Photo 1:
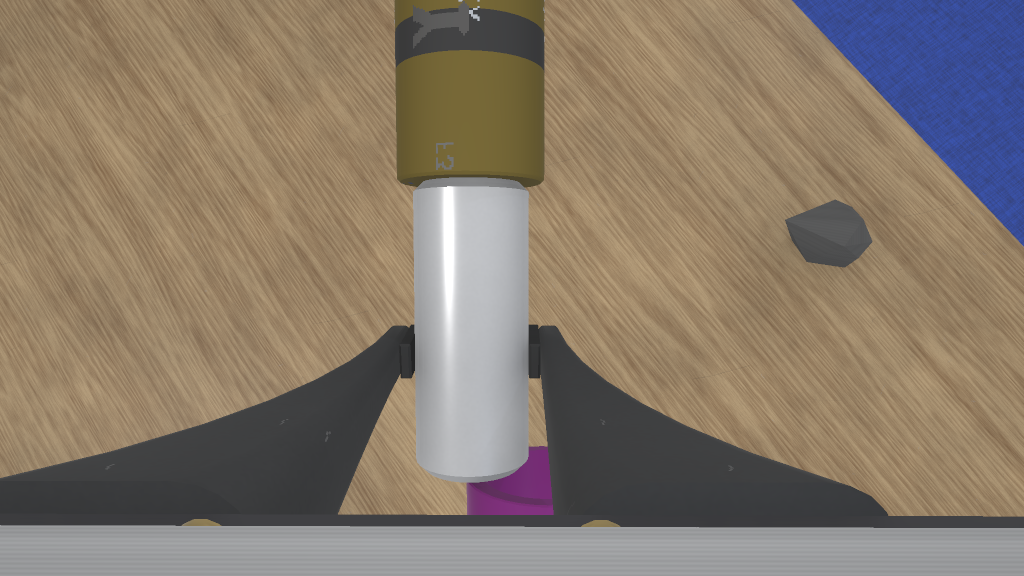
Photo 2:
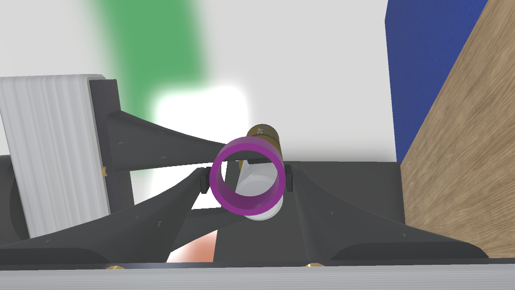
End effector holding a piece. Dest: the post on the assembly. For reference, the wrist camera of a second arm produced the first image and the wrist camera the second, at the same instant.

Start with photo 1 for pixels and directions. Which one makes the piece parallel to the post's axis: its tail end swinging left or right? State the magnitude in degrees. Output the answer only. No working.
0°
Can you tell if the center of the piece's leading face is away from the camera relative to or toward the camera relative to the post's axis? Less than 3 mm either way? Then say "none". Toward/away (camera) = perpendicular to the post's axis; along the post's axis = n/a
toward
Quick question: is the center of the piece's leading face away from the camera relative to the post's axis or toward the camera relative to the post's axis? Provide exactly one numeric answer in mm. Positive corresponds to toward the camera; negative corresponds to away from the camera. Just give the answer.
4.2
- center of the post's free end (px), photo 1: (472, 464)
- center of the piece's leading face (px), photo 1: (545, 471)
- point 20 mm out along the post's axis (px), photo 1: (473, 550)
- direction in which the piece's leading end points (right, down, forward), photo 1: [0.00, -1.00, -0.07]
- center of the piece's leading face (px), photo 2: (249, 170)
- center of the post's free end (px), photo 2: (258, 199)
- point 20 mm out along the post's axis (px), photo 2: (257, 218)
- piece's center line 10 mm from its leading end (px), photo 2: (248, 176)
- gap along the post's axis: 0.2 mm
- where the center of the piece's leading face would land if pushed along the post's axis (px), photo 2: (249, 169)
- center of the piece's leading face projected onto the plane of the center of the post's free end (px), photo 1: (545, 471)
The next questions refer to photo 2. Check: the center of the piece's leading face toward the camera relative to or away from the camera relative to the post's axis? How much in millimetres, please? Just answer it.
toward, 15.2 mm
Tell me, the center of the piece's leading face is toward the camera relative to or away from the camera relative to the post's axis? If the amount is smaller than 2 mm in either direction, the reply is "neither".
toward
